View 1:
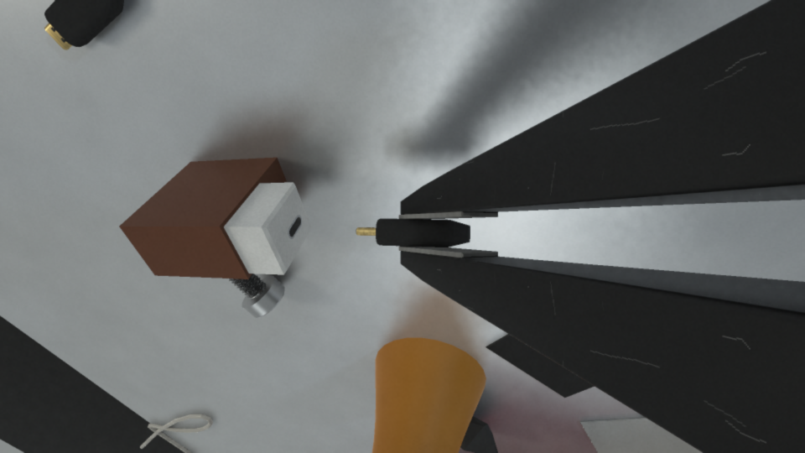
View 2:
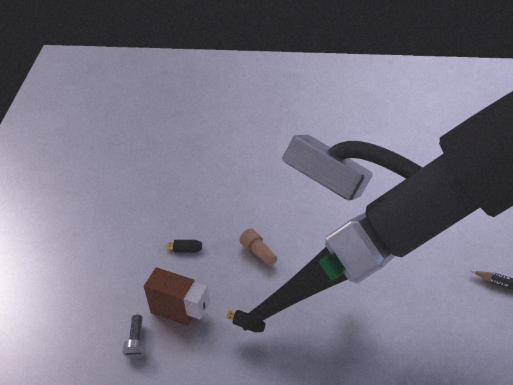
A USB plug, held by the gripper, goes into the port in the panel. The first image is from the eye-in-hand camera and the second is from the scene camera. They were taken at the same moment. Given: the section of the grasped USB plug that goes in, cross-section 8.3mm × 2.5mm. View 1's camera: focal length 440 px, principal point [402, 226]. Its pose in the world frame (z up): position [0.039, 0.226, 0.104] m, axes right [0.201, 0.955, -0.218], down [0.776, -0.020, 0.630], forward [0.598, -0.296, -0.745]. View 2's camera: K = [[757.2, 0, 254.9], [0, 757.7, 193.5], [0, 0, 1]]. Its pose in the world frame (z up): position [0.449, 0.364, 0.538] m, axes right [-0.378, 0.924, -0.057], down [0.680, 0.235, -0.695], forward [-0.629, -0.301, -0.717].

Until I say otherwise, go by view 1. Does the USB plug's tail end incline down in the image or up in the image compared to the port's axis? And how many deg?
1° down
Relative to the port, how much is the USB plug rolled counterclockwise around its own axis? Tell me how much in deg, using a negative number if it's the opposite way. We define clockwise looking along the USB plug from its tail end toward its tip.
-39
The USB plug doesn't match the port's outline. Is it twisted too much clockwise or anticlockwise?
clockwise
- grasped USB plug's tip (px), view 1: [360, 231]
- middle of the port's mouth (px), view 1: [295, 226]
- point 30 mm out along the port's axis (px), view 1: [380, 226]
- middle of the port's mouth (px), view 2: [204, 305]
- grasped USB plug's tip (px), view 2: [227, 313]
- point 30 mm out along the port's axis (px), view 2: [235, 316]
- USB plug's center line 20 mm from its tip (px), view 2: [248, 321]
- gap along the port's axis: 23 mm
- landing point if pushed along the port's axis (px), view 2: [203, 305]
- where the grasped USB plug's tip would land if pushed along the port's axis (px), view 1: [294, 231]
